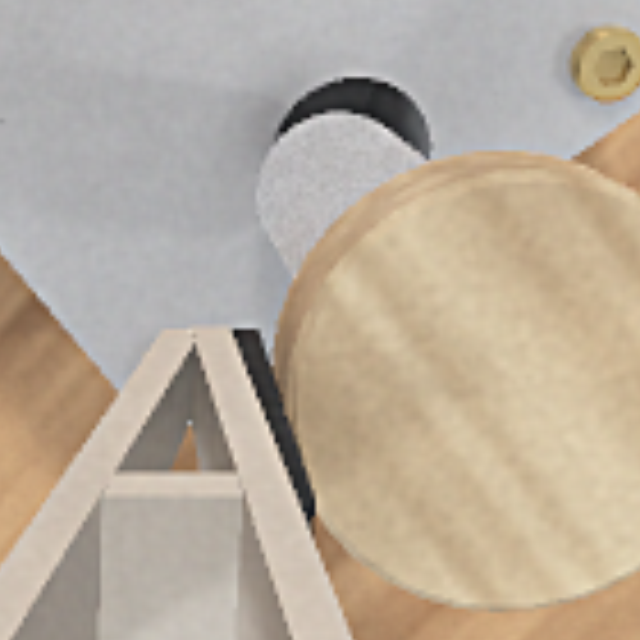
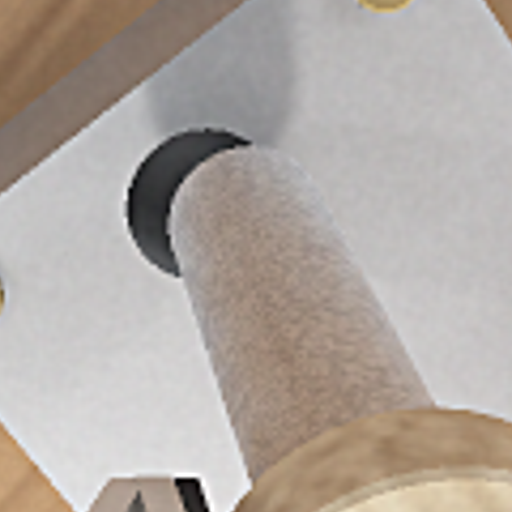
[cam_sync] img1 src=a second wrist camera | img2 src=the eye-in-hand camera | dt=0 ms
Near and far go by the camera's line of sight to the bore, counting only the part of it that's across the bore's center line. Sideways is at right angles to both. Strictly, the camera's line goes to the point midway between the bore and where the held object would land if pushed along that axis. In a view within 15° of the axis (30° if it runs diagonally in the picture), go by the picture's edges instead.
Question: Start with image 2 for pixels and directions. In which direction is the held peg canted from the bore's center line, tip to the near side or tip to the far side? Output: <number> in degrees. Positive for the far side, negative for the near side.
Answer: -8
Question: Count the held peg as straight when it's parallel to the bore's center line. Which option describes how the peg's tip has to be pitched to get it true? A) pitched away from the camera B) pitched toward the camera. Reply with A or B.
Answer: A
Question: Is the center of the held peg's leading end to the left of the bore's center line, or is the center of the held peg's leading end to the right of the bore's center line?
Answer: Right
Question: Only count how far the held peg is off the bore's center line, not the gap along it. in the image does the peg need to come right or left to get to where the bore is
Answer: left
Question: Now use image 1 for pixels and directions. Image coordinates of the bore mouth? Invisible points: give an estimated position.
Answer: (351,155)
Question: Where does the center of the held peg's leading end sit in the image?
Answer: (333,188)
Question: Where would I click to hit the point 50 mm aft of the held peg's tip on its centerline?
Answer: (457,330)
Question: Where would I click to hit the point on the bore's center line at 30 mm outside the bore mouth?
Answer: (422,276)
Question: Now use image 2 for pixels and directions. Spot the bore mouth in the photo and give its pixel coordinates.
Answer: (202,205)
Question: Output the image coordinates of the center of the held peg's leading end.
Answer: (241,212)
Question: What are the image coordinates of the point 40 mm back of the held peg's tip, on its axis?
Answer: (338,436)
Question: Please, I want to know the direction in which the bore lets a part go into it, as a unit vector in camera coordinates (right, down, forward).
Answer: [0.00, -0.41, 0.91]
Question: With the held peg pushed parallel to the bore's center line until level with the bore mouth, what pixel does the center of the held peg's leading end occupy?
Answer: (231,195)
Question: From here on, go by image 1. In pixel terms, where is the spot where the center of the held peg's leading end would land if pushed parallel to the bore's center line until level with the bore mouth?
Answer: (321,165)
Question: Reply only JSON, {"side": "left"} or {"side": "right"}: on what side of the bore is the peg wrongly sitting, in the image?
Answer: {"side": "left"}
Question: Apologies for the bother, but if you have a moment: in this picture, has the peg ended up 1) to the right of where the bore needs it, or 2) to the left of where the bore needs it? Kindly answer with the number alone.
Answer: 2
